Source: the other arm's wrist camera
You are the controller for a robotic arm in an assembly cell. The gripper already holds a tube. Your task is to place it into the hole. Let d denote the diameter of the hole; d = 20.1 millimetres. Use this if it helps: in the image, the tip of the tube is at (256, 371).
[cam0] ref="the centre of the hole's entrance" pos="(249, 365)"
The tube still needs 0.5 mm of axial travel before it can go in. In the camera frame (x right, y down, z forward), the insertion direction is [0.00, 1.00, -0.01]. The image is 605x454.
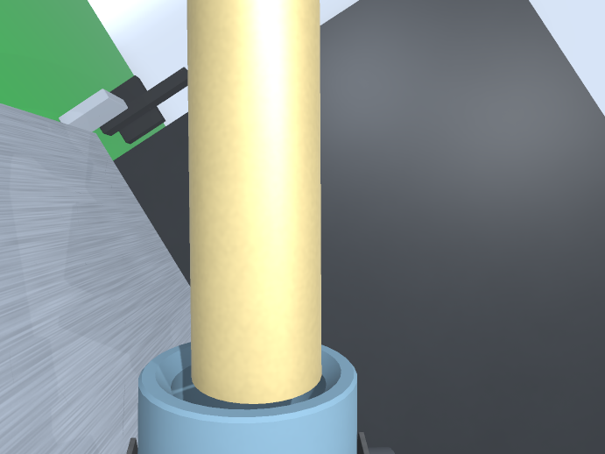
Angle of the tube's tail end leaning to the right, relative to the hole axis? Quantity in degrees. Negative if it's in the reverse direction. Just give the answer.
-0.8
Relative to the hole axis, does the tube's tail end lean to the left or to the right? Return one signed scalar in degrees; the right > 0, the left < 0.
-0.8
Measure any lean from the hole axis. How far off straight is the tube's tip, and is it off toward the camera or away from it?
2.1°, away from the camera
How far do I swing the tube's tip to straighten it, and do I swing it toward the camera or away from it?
2.1°, toward the camera
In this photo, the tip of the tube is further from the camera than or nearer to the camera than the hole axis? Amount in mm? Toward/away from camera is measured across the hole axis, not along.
Nearer, 3 mm
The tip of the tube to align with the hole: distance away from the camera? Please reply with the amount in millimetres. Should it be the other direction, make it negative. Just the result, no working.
3
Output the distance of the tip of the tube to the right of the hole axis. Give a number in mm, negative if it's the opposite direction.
1
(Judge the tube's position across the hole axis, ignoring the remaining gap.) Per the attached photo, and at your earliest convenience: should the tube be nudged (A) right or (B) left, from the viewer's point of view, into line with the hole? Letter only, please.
B
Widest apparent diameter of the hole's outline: 155 px
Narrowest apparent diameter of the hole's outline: 59 px
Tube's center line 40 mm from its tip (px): (254, 46)
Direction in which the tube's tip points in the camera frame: [0.01, 1.00, 0.02]
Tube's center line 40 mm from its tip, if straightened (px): (258, 50)
